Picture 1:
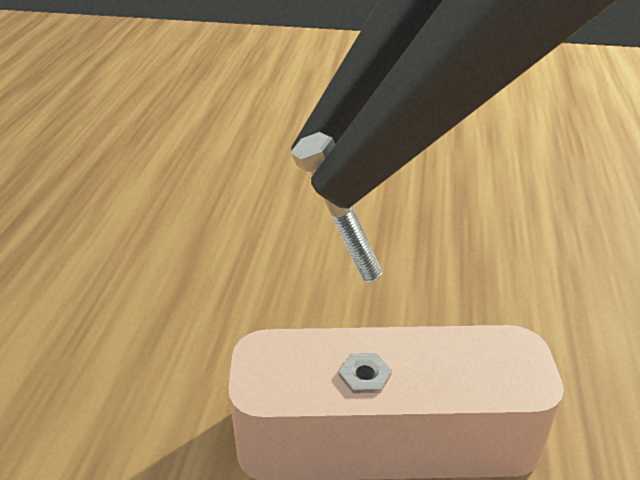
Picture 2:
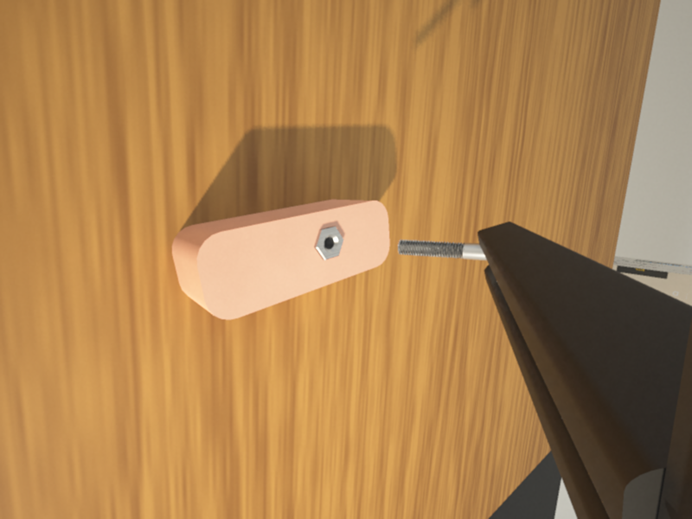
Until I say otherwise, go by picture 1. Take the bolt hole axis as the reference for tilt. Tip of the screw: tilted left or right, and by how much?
Right by 22.0°

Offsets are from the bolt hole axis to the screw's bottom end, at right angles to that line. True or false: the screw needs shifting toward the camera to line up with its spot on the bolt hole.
False

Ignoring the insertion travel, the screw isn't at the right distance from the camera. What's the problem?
It's too close to the camera.
